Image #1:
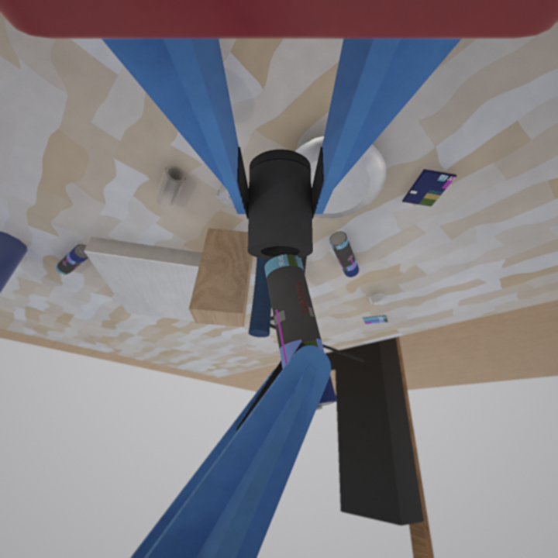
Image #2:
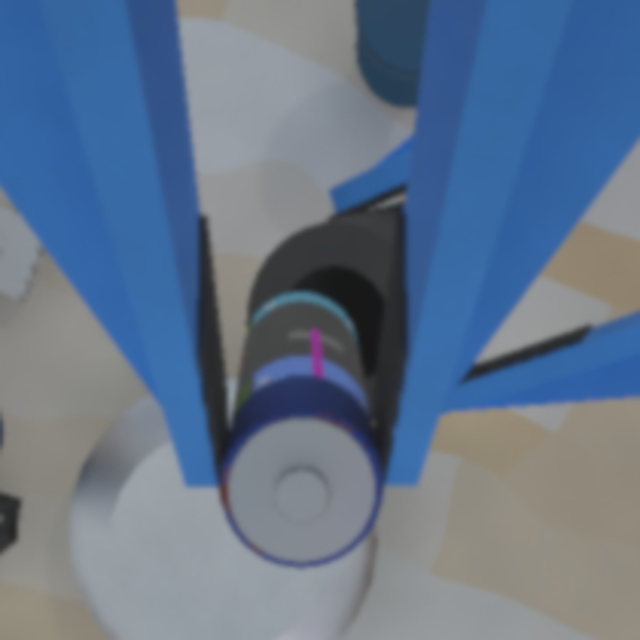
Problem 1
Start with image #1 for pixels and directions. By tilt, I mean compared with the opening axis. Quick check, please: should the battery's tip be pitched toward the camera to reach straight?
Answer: Yes
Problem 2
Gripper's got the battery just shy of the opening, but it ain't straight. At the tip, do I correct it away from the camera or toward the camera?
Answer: Toward
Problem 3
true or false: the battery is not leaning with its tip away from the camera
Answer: false
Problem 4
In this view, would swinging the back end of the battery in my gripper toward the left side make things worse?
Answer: No
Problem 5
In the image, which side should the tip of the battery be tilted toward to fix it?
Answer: Right
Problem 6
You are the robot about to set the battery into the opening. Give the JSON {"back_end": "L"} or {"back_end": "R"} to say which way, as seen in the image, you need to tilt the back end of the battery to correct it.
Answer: {"back_end": "L"}
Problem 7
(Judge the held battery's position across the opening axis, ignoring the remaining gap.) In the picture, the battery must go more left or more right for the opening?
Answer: More left
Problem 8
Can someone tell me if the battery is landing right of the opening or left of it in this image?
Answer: It's landing right of it.
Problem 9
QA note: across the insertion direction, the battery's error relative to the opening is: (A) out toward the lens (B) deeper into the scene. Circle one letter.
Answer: B
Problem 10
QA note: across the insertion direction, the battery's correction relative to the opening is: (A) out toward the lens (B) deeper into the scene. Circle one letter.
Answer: A
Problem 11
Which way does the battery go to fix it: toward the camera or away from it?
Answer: Toward the camera, 5.0 mm.
